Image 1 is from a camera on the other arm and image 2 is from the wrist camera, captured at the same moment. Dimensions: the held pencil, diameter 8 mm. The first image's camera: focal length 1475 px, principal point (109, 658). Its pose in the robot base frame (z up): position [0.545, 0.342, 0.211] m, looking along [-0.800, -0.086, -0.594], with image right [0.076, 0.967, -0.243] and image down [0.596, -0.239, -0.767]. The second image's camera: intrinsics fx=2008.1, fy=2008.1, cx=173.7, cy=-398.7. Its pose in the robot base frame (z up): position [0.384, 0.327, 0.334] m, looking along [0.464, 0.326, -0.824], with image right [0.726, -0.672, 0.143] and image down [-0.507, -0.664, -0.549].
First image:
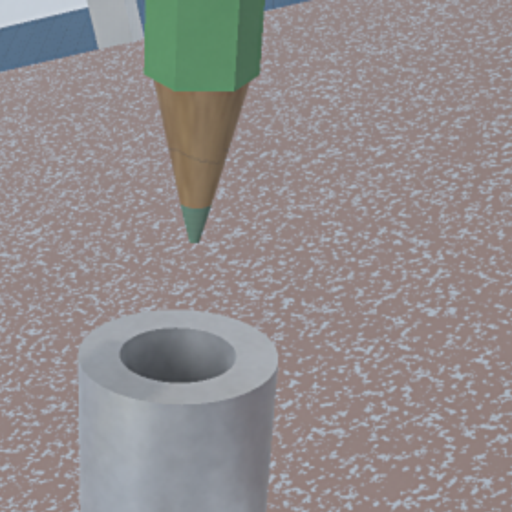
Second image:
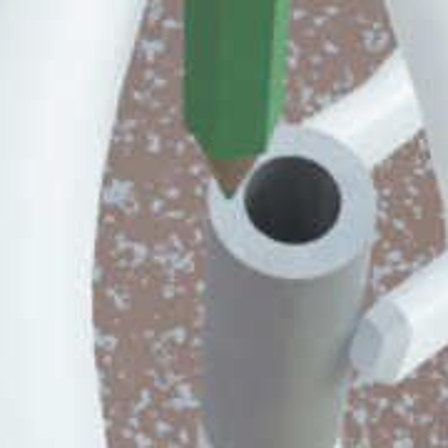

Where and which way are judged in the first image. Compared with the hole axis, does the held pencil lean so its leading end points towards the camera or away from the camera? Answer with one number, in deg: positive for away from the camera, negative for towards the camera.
0
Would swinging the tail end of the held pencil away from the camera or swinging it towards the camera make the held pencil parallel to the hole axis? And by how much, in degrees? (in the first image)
0 degrees
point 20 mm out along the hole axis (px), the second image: (305, 72)
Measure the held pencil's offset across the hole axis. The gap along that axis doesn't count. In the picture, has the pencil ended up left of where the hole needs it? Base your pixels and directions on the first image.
No
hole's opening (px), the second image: (292, 199)
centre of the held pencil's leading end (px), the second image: (228, 196)
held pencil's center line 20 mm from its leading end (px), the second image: (235, 63)
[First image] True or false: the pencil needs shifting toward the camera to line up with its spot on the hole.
True
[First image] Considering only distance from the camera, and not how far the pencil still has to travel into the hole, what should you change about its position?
Move it closer to the camera
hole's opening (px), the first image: (177, 354)
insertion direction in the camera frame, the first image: [0.00, 0.77, 0.63]
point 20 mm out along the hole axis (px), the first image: (187, 74)
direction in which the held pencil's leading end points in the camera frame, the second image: [0.00, 0.72, 0.70]
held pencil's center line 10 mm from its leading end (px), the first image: (200, 104)
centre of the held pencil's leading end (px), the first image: (194, 241)
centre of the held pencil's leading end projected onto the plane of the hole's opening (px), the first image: (191, 315)
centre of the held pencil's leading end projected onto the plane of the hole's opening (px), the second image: (226, 231)
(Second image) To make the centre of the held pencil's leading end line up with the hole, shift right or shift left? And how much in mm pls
right, 5.4 mm
